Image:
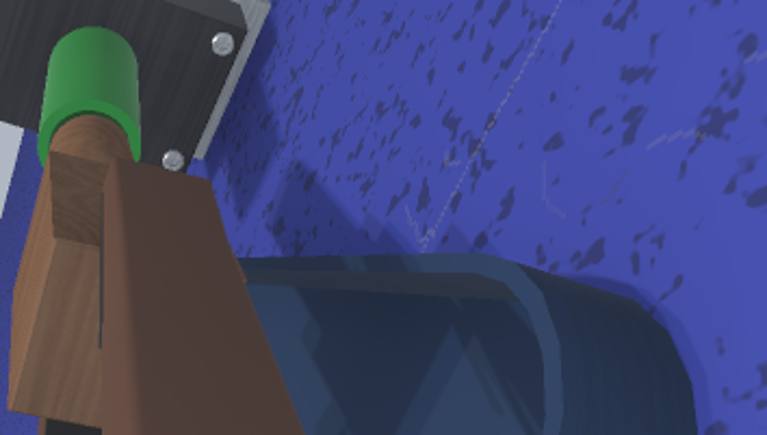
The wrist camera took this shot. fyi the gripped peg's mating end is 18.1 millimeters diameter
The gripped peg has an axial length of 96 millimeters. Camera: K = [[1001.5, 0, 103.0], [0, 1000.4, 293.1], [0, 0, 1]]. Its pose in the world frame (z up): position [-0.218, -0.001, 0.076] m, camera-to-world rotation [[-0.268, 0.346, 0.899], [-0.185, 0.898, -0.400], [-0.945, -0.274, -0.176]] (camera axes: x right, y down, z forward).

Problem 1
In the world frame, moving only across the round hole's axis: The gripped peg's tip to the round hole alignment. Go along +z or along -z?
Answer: -z
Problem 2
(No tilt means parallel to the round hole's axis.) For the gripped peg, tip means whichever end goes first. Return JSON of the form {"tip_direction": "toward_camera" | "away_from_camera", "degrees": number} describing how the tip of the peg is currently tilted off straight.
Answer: {"tip_direction": "away_from_camera", "degrees": 11}
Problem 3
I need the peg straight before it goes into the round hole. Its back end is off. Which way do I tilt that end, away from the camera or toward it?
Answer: Away from the camera.
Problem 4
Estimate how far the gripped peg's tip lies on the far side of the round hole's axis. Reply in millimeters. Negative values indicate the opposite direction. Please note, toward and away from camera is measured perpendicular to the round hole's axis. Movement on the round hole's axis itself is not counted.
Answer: -7.9
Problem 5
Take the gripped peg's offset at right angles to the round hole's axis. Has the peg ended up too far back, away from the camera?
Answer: No
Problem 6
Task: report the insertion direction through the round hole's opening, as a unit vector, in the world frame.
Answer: [0.54, -0.84, 0.00]
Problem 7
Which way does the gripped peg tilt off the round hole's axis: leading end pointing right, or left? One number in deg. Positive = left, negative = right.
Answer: 4
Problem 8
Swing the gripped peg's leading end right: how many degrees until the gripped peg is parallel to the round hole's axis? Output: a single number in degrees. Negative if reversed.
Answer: 4
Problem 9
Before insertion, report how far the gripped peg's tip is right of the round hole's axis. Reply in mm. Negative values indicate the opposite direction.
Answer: 0.1
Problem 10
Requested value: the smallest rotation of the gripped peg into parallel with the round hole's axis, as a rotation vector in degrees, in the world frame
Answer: [1, 0, -11]
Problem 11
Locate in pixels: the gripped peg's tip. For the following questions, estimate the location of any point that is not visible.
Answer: (89, 152)
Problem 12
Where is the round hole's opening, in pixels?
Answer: (89, 148)
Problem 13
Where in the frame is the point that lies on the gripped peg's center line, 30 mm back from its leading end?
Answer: (97, 194)
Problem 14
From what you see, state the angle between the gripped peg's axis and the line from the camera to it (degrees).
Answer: 16°
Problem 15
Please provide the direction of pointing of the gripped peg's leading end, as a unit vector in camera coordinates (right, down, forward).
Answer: [-0.06, -0.41, 0.91]
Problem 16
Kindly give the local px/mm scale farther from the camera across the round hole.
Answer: 3.7
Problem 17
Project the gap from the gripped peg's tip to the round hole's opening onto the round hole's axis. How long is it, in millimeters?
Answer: 18.3 mm
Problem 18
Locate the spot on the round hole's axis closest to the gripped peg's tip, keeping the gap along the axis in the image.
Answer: (87, 183)
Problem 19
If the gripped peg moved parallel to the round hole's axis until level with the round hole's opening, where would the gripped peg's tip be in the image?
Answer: (91, 118)
